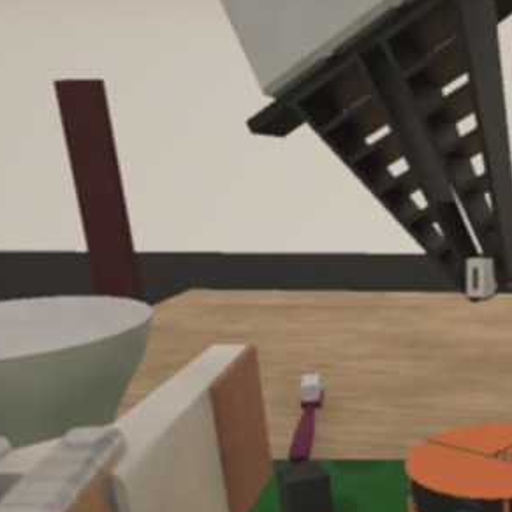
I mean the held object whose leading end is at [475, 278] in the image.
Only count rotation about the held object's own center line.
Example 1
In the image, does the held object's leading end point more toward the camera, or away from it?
toward

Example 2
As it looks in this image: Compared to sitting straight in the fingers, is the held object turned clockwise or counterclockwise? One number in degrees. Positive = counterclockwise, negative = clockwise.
-27.9

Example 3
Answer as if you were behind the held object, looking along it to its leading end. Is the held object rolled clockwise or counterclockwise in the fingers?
counterclockwise

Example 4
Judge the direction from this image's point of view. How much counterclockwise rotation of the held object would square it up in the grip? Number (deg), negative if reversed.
27.9
